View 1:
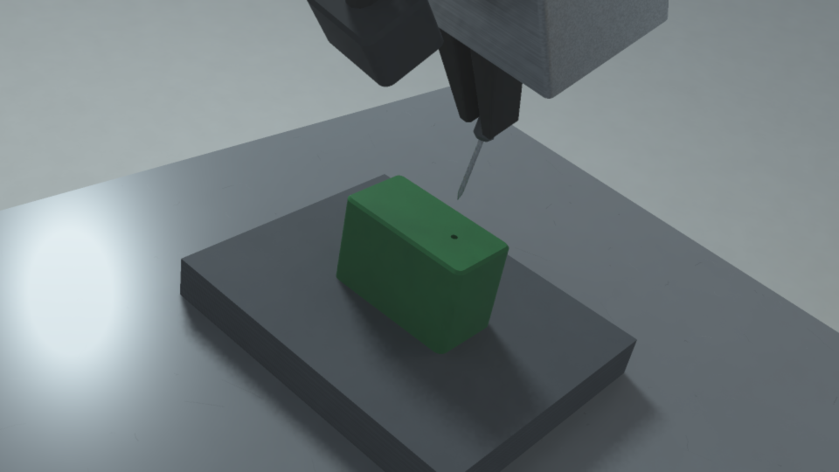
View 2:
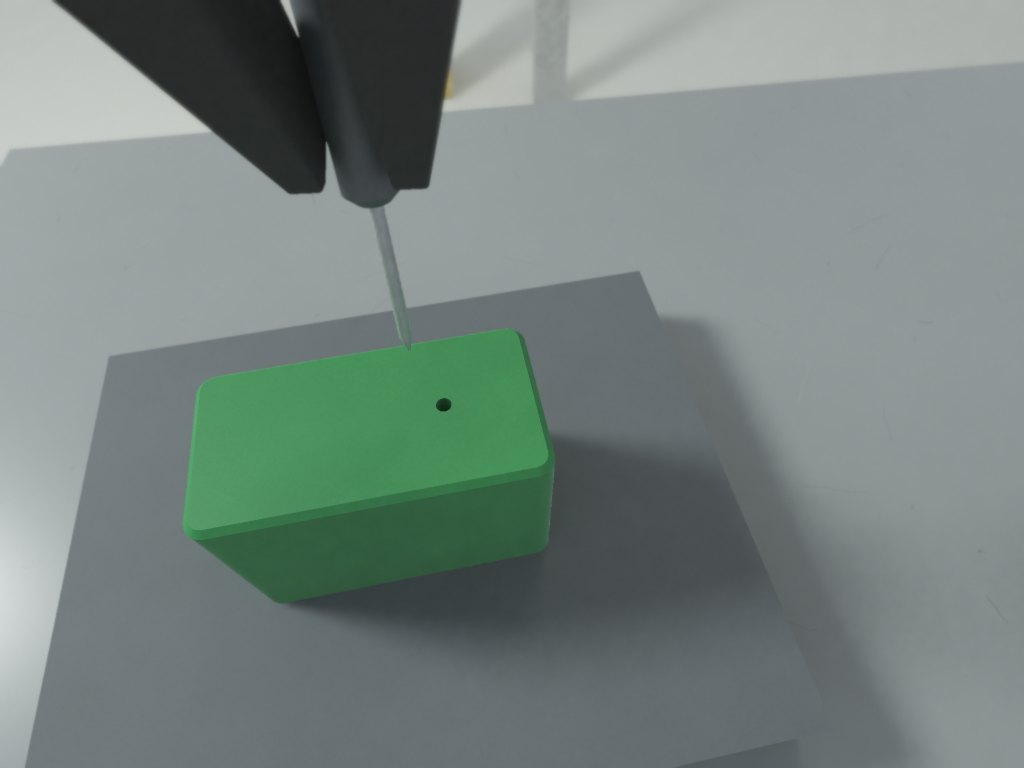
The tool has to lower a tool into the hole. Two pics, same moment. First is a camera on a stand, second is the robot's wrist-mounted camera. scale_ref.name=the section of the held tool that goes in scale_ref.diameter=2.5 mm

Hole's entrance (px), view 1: [454, 236]
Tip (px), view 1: [457, 199]
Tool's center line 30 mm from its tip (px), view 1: [480, 141]
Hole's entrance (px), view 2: [443, 404]
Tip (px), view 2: [409, 351]
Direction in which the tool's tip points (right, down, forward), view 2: [0.07, 0.75, 0.66]
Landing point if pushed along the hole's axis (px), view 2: [422, 399]
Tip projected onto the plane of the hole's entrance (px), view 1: [450, 230]

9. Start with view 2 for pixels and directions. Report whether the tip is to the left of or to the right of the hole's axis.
Left

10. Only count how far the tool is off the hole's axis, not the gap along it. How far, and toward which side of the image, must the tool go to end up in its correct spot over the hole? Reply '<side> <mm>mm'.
right 4.3mm

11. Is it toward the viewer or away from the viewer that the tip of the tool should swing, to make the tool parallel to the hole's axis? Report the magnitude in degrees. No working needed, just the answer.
Away, 15 degrees

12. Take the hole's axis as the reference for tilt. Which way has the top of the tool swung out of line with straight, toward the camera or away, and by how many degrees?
Away from the camera, 15°

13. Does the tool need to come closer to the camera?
Yes.

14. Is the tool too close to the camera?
No.

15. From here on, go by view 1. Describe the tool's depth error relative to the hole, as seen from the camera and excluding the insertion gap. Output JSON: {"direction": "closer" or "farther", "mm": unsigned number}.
{"direction": "farther", "mm": 4.4}

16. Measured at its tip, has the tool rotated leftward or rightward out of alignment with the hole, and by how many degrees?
Leftward, 8°
